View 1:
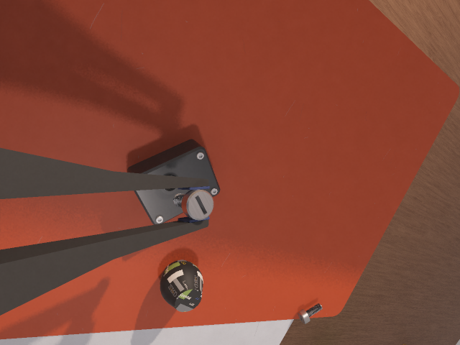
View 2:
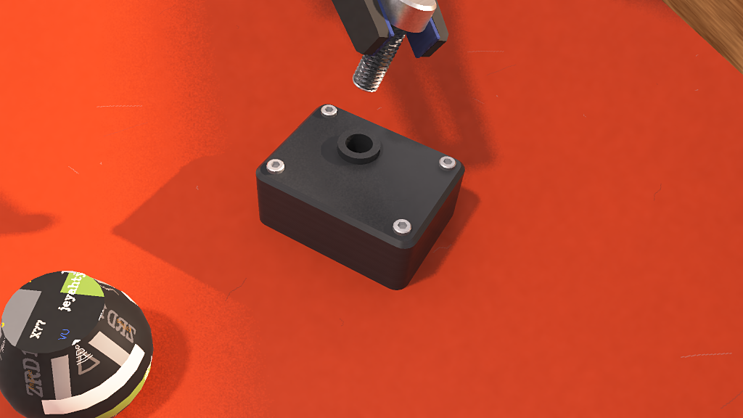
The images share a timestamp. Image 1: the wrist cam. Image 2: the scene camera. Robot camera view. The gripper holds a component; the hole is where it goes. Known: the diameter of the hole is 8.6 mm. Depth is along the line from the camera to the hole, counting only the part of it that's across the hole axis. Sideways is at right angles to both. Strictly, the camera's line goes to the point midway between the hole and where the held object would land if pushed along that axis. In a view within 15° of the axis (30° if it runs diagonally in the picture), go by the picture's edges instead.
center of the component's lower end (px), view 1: x=179, y=199
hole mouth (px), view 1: x=170, y=185
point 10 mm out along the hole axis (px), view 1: x=174, y=191
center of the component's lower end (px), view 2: x=364, y=84
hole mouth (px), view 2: x=359, y=143
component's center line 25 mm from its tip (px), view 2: x=402, y=7
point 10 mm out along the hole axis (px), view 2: x=361, y=118
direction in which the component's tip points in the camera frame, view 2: [-0.41, 0.68, 0.61]
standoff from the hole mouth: 22.9 mm
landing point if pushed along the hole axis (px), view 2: x=359, y=143
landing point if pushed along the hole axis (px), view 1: x=170, y=185
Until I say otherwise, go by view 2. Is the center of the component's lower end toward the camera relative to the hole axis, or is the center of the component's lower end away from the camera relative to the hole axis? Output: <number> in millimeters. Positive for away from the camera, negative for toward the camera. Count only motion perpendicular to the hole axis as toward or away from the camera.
0.1
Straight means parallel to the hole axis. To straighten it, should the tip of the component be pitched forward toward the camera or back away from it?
The tip should be pitched back away from the camera.
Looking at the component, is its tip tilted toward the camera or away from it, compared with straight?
toward
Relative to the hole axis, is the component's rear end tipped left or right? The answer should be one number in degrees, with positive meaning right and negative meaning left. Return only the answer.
19
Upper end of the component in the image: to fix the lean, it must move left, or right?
left
